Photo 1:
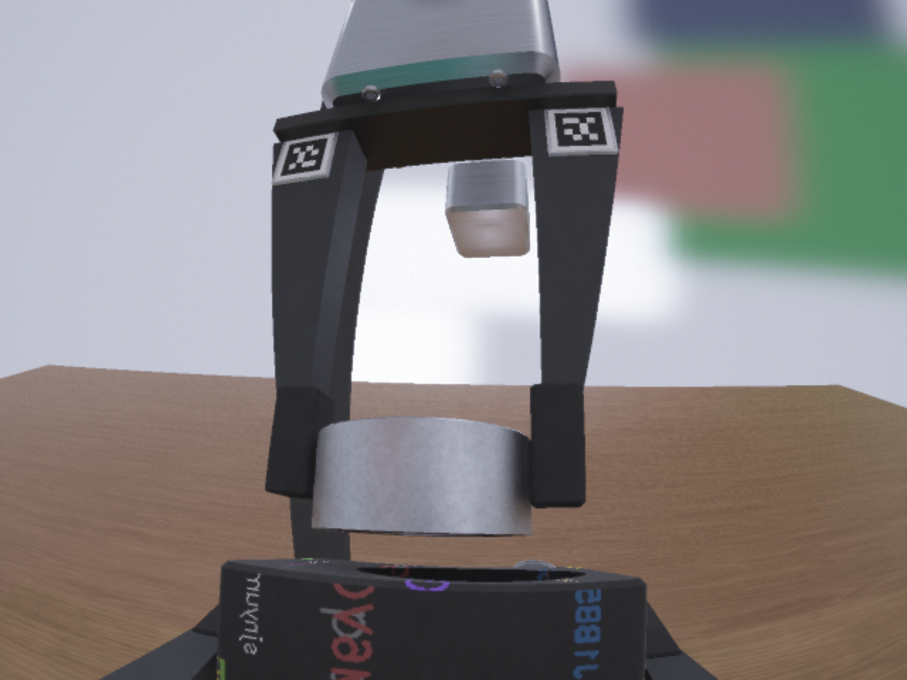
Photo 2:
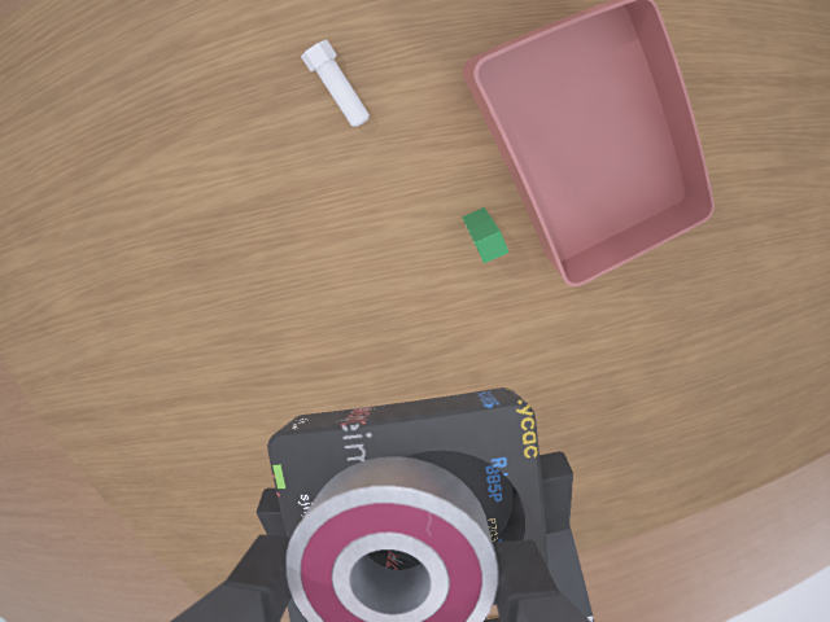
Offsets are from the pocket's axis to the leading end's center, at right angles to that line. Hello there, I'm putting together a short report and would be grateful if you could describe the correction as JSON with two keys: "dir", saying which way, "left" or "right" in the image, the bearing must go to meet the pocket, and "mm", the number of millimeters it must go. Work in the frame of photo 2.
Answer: {"dir": "right", "mm": 10.3}
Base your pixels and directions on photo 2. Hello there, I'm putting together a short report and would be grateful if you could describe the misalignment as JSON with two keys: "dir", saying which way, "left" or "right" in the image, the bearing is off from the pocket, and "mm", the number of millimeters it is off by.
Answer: {"dir": "left", "mm": 10.3}
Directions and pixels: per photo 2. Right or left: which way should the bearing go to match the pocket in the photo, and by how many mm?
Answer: Right, 10.3 mm
